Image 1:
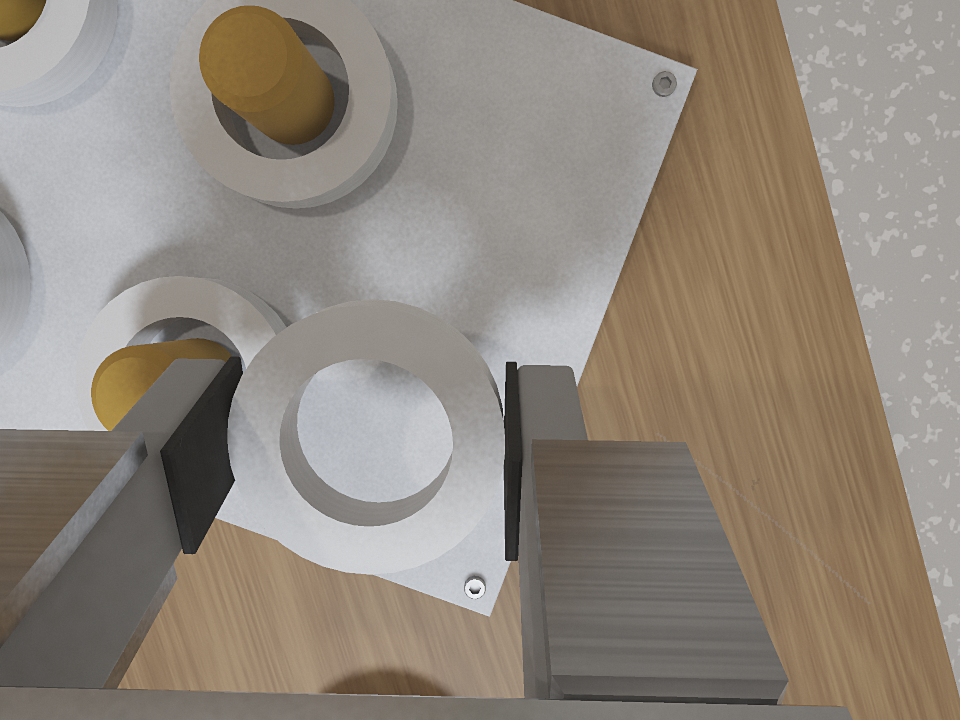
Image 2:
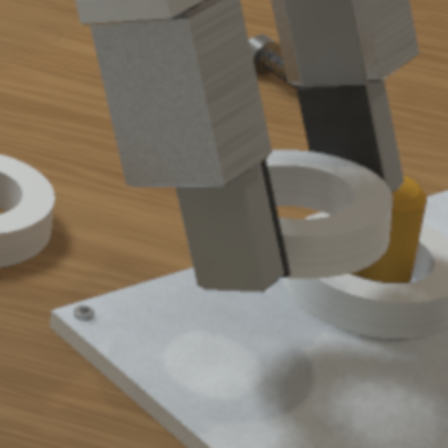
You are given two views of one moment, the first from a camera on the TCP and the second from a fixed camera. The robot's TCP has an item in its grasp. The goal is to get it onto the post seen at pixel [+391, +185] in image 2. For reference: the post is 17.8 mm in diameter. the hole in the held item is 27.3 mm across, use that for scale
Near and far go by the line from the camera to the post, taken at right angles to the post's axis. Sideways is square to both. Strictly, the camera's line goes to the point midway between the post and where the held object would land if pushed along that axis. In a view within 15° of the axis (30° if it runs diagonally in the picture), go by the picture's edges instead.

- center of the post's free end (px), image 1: (134, 396)
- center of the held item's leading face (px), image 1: (376, 426)
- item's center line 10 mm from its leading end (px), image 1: (366, 443)
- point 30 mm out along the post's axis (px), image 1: (24, 425)
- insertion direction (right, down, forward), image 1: [0.01, -0.08, 1.00]
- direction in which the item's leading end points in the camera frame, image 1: [0.01, -0.18, 0.98]
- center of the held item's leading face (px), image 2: (290, 232)
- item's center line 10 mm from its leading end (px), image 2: (292, 193)
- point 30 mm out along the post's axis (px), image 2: (412, 74)
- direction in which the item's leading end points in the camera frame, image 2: [0.01, 0.92, 0.38]
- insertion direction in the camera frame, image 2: [-0.07, 0.90, 0.43]
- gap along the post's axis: 4 mm
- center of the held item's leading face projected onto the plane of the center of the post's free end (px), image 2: (288, 246)
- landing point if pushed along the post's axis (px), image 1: (379, 423)

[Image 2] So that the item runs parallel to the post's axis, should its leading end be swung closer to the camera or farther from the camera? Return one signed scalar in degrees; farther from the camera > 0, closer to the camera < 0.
+2

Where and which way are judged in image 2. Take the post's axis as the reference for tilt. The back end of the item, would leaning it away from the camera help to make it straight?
No

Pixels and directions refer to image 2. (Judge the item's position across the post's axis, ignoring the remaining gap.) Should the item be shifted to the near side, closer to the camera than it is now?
No

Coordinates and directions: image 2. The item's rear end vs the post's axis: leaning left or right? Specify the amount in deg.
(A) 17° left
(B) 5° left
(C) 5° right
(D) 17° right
B
